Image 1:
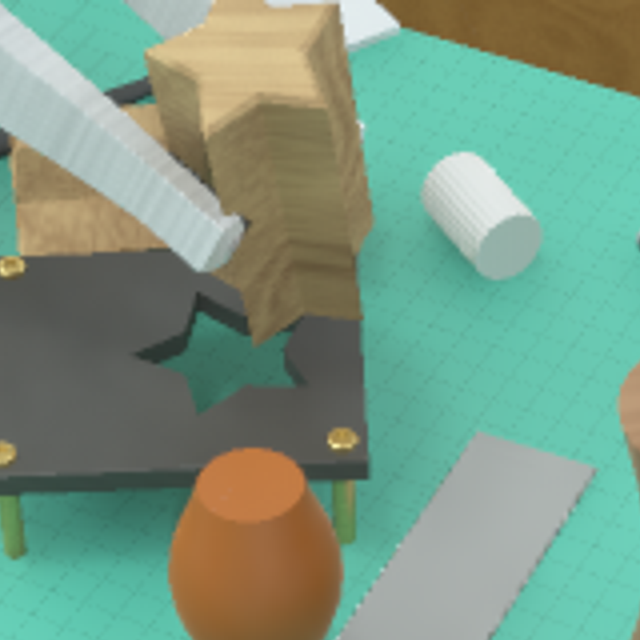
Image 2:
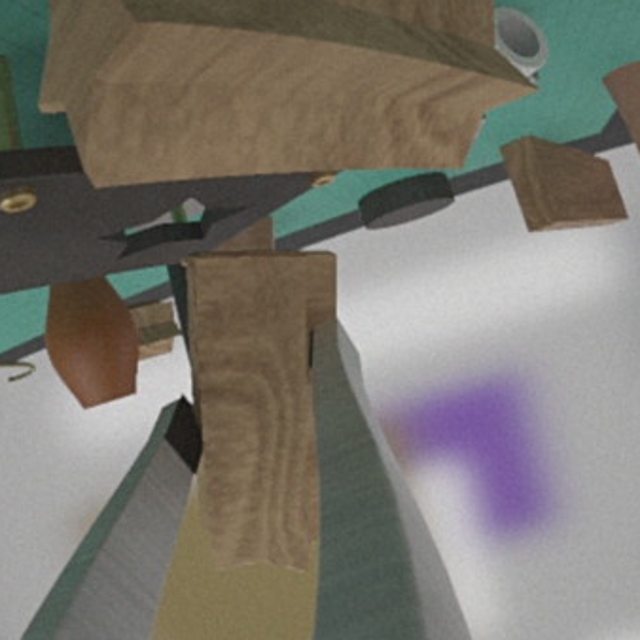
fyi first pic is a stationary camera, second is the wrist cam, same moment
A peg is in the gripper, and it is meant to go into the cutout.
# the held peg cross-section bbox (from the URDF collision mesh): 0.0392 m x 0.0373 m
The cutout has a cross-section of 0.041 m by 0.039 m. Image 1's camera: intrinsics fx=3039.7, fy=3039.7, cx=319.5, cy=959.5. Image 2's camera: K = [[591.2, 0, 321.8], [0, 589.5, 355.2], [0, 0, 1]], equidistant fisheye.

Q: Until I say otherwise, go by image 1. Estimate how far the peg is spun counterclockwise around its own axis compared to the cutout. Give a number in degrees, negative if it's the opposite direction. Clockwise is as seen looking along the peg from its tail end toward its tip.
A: -9
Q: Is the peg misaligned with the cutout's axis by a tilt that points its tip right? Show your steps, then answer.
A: Tip at (293, 272)
50 mm back along its center line: (265, 139)
If it were straight, that would be at (284, 76)
The difference has a component of 23.0 px left
At about 4.93 px/mm, that's 23.0 / 4.93 = 4.7 mm
Its tail end leans asin(4.7 / 50) = 5° that way, so its tip points right
Final answer: Yes
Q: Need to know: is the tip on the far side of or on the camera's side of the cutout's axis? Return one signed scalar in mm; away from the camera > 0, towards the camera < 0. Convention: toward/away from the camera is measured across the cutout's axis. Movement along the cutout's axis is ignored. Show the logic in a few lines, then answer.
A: Image 1: tip at (293, 272), cutout at (228, 351)
Image 2: tip at (258, 250), cutout at (173, 228)
Let g be the gap along the axis, d the offset away from image 1's camera, and s the offset to the right in image 1
s ≈ 15.1 mm
In image 1 it looks 15.7 mm out along the axis: 0.76 g + 0.64 d - 0.01 s = 15.7
In image 2 it looks 10.9 mm out along the axis: 0.97 g - 0.22 d + 0.14 s = 10.9
Solving: g = 11.6 mm, d = 11.0 mm
Final answer: 11.0
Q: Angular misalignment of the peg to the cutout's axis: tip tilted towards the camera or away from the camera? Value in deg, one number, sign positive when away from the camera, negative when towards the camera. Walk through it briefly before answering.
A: If it were straight, the peg would be seen about 51° from end-on
It's seen about 32° from end-on
Its tail end leans 51 - 32 = 19° towards the camera, so its tip points away from the camera
Final answer: 19
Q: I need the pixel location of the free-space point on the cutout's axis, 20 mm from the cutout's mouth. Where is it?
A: (223, 277)
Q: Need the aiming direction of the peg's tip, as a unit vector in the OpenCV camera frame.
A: [0.10, 0.33, 0.94]
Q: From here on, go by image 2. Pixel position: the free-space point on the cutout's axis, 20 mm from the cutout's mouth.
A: (194, 305)
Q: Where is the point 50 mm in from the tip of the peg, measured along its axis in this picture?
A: (262, 444)
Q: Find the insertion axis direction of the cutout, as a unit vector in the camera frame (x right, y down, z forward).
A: [-0.30, -0.96, -0.02]
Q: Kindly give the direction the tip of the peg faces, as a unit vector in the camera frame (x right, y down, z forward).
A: [0.00, -0.98, -0.19]
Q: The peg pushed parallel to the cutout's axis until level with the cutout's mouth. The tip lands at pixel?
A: (245, 207)
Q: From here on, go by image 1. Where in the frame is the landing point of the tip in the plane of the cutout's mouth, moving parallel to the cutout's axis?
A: (295, 314)
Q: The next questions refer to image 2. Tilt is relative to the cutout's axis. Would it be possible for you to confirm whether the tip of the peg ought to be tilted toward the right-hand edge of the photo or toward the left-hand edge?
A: It ought to be tilted toward the left-hand edge.
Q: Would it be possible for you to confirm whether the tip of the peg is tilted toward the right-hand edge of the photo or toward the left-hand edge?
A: It is tilted toward the right-hand edge.
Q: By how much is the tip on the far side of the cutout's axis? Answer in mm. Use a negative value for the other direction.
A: 0.0
